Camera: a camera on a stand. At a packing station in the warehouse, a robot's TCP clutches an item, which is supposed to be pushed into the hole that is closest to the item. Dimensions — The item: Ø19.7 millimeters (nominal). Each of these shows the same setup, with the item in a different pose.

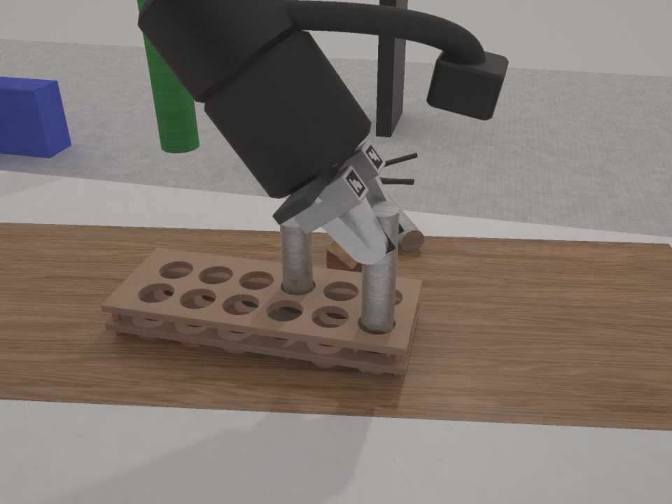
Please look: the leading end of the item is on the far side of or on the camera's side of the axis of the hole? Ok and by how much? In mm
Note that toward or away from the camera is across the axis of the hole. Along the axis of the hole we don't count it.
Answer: 0.7 mm to the camera's side

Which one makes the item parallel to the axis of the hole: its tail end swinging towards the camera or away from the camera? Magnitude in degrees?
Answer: 0.0°

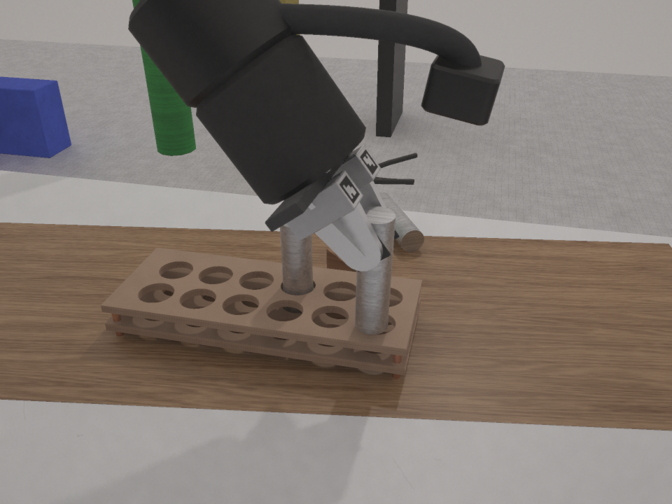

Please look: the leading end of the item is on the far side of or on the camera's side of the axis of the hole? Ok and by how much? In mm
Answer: 4.7 mm to the camera's side

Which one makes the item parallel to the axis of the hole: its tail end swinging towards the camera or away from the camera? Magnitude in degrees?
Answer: 1.8° away
